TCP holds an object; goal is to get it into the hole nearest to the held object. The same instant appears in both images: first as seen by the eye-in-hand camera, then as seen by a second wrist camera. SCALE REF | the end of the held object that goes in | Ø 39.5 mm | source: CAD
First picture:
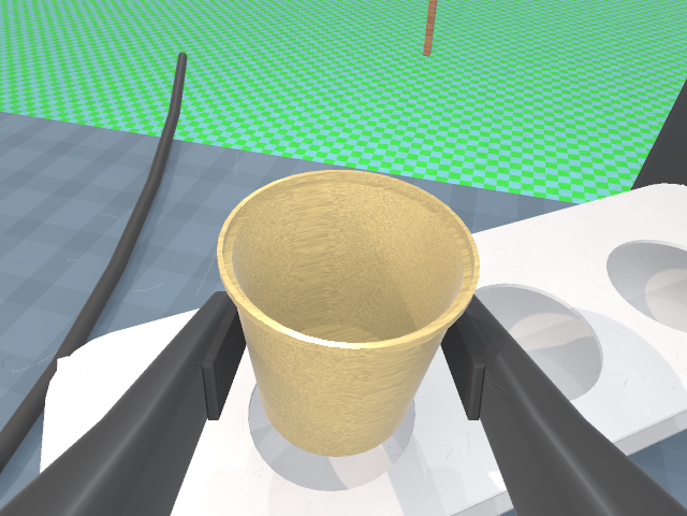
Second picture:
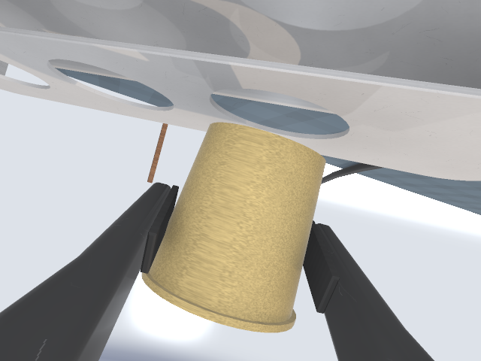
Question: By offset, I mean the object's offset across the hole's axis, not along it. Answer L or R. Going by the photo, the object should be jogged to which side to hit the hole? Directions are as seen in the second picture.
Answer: R
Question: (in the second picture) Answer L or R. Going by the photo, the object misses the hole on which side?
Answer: L
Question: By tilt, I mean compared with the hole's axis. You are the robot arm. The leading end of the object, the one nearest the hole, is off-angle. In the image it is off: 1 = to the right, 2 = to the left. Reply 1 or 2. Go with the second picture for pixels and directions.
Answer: 1
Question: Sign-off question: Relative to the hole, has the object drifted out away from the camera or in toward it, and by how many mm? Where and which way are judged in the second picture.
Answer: Out away from the camera, 0.6 mm
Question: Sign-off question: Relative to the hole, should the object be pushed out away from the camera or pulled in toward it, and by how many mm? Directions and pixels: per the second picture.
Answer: In toward the camera, 0.6 mm
